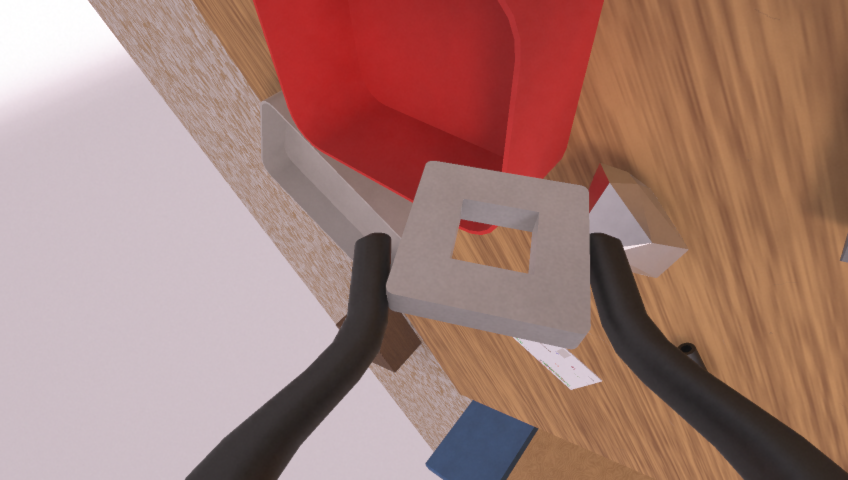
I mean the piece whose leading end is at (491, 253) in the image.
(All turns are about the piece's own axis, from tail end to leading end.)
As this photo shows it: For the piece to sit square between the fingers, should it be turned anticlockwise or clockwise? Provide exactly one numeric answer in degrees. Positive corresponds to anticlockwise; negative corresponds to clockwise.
13
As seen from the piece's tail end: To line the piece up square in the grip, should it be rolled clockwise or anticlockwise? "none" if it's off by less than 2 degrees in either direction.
anticlockwise
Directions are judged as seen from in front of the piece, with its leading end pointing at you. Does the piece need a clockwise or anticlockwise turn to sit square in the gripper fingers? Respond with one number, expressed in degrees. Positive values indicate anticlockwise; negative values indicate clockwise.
-13
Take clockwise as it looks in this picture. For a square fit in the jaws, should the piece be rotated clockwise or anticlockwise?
anticlockwise
